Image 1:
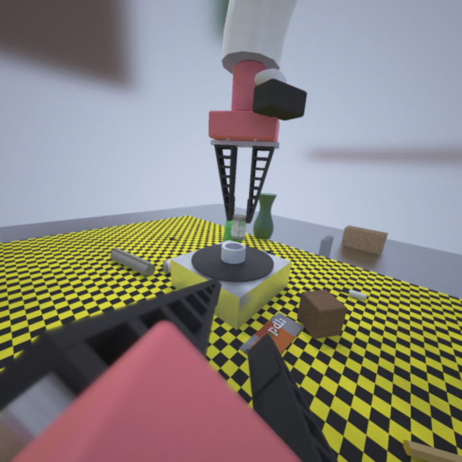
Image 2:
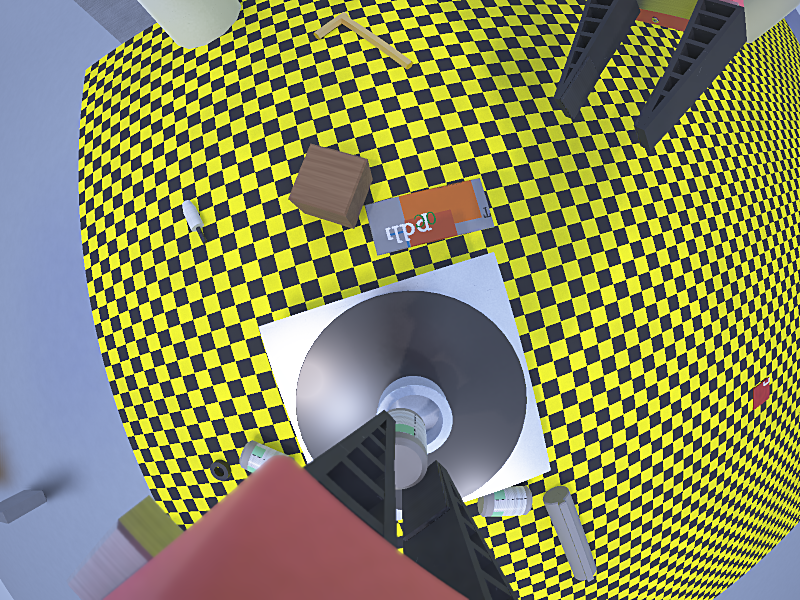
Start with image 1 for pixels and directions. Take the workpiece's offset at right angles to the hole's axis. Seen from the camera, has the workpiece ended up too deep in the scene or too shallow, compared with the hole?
Too deep

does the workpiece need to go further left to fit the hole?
yes

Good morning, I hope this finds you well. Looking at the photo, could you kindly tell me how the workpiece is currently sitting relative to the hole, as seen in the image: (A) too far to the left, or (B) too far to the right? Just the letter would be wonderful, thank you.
B

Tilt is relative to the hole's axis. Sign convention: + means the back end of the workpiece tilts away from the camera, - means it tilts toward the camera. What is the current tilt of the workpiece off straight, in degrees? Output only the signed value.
+3

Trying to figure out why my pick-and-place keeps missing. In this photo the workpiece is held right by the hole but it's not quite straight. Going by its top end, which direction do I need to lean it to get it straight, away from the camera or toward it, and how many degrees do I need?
Toward the camera, 3°

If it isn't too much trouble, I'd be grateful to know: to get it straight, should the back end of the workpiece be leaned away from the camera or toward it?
Toward
